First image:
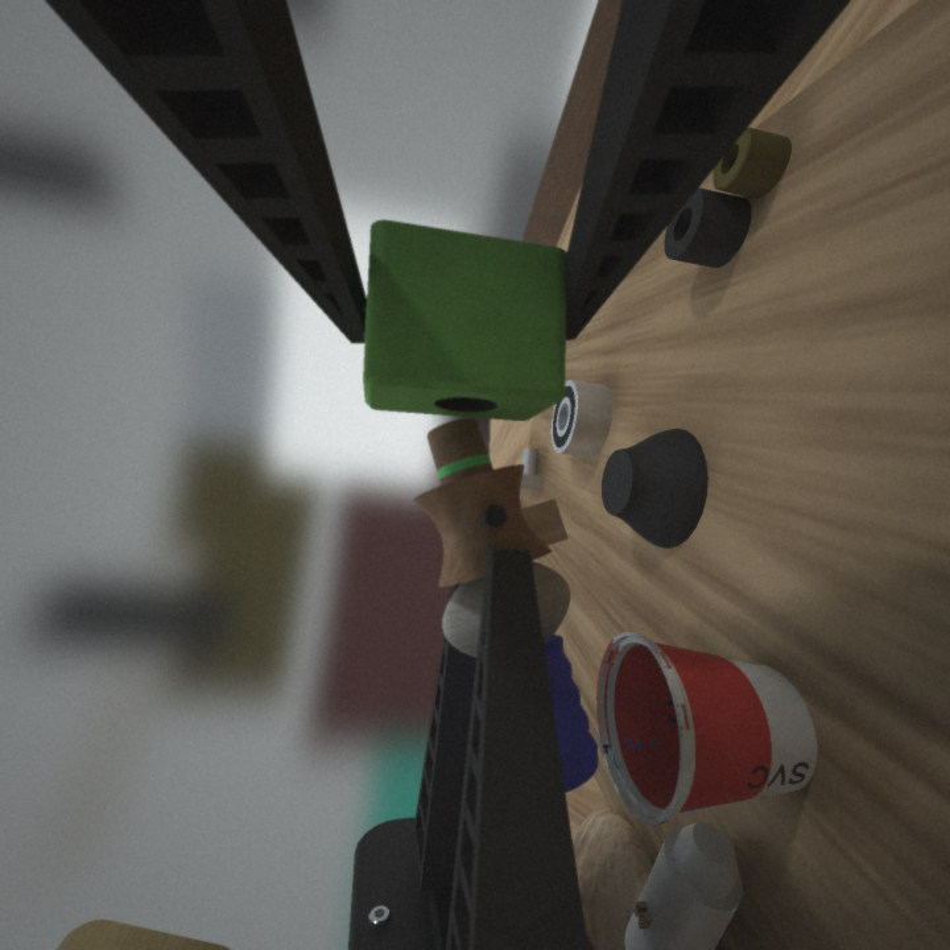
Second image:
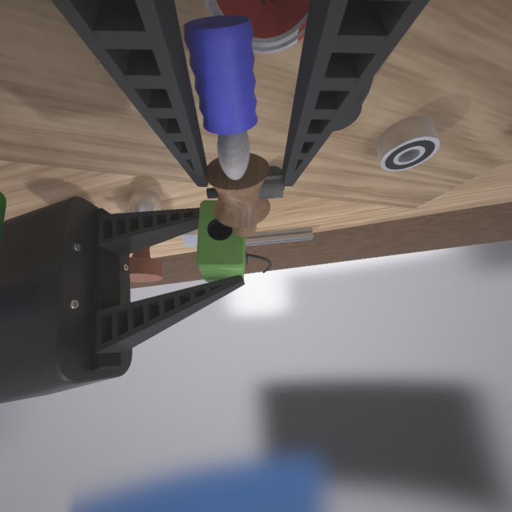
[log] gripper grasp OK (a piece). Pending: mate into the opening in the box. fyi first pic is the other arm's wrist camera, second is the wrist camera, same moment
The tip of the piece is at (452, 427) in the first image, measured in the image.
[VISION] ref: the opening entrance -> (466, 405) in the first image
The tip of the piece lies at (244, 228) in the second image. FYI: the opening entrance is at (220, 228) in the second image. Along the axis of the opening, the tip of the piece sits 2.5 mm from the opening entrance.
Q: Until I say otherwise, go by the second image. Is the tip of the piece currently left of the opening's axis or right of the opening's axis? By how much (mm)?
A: right, 13 mm
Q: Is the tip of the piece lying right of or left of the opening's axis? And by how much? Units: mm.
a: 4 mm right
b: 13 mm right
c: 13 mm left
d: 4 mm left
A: b
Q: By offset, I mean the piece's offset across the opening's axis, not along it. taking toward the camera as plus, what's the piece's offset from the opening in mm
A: +1 mm
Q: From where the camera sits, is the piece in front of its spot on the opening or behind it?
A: in front
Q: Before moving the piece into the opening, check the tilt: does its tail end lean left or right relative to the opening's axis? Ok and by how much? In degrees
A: left, 6°
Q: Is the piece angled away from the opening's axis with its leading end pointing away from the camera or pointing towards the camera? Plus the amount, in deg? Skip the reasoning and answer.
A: towards, 18°
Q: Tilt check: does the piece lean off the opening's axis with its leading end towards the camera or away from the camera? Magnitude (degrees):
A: towards, 18°
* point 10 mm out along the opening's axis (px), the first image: (464, 453)
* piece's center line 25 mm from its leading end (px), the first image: (484, 531)
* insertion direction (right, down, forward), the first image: [0.03, -1.00, 0.08]
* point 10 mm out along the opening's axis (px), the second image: (218, 219)
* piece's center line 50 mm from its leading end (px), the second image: (231, 126)
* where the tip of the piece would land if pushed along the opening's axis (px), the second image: (244, 230)
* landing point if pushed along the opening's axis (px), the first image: (452, 416)
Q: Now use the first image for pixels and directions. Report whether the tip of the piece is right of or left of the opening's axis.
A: left
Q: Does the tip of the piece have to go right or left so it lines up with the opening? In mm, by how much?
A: right, 3 mm
